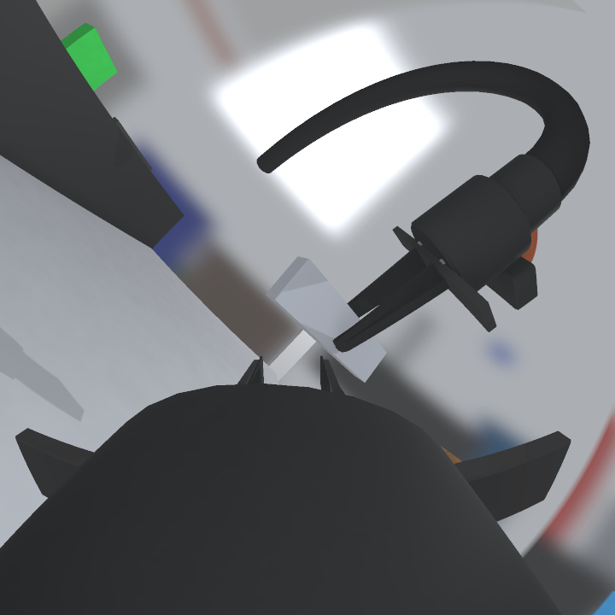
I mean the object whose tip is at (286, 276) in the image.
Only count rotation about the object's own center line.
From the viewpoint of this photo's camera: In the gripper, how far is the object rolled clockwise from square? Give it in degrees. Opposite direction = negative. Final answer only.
-30
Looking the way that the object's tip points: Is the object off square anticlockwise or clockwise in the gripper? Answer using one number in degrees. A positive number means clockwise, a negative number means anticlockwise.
30
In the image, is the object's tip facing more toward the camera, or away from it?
toward
